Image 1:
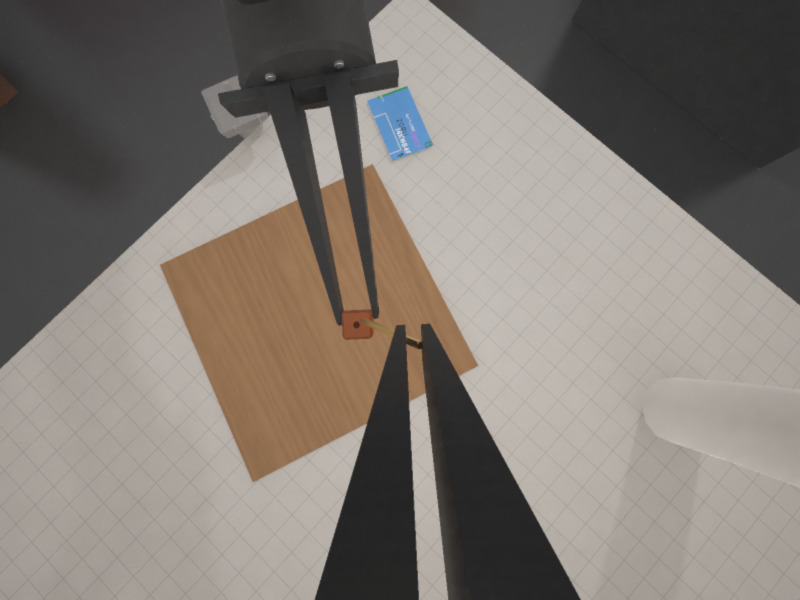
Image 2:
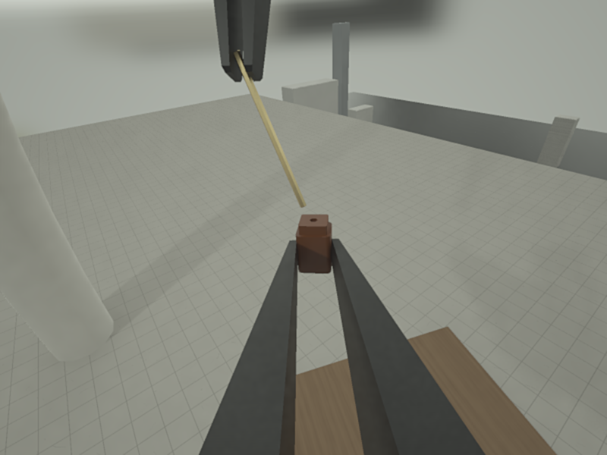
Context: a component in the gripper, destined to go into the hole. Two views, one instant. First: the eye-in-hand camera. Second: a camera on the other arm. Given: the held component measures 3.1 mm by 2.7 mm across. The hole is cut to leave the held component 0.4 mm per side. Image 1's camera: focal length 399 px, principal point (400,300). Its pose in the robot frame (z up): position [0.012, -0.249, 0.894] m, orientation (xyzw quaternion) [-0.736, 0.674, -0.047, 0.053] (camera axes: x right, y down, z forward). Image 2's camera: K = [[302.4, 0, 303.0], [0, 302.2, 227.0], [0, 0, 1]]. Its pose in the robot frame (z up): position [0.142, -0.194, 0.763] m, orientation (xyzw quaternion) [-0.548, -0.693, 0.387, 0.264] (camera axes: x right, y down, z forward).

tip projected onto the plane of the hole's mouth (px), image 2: (304,222)
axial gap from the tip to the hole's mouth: 7.9 mm
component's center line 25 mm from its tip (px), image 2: (280,154)
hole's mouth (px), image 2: (313,220)
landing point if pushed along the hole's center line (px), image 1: (364,320)
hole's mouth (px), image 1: (356,324)
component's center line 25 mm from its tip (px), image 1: (379,327)
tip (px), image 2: (303,206)
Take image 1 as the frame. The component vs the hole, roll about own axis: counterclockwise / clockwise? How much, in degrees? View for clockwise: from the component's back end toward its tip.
Unclear from this view: somewhere between 21° clockwise and 19° counterclockwise. I'd look again from closer, or from another side.
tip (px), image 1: (363,320)
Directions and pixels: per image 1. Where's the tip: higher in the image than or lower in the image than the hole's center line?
higher
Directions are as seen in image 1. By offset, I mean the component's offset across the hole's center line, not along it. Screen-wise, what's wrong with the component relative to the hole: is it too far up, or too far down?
It's too far up on the screen.
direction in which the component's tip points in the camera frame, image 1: [-0.38, -0.08, 0.92]
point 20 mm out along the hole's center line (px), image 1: (352,326)
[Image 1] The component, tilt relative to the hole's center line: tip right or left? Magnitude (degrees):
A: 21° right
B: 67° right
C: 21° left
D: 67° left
C
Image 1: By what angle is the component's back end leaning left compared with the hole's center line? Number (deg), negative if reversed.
-21
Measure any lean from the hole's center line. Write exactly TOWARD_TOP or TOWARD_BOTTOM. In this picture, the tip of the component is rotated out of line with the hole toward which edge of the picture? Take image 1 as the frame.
TOWARD_TOP
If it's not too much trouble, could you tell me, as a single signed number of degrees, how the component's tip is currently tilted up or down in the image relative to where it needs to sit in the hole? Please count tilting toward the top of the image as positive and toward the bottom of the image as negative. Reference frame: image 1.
+6°
